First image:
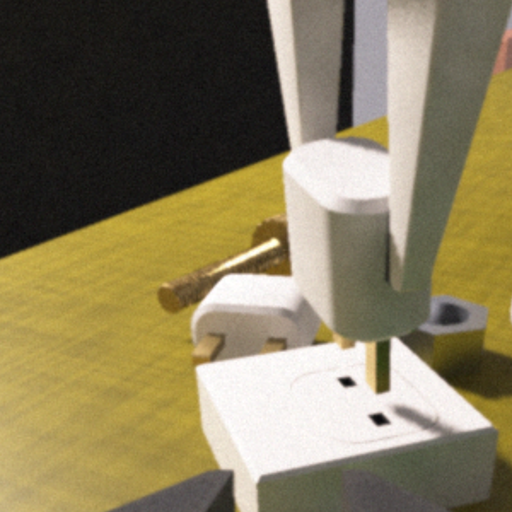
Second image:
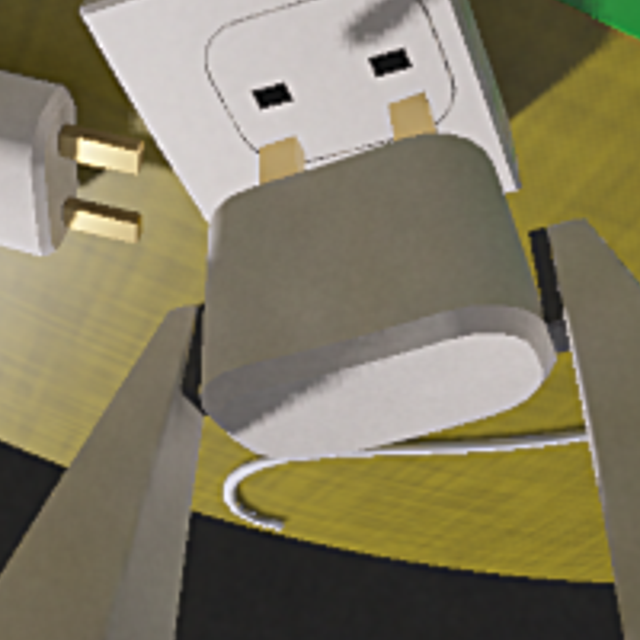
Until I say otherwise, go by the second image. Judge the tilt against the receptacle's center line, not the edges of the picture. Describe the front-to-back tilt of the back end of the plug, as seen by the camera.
Leaning away from the camera
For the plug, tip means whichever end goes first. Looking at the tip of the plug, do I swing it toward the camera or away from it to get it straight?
Away
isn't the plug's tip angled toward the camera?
yes
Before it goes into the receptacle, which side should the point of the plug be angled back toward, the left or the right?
It should be angled back toward the right.
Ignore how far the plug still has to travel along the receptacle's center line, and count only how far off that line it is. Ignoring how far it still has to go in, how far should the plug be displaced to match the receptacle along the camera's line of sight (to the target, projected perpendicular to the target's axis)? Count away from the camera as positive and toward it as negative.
-1 mm
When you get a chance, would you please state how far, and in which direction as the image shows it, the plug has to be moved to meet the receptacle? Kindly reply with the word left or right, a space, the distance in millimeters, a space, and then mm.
left 3 mm
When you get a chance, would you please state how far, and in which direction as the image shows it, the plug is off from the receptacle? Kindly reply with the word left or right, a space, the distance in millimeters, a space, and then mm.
right 3 mm
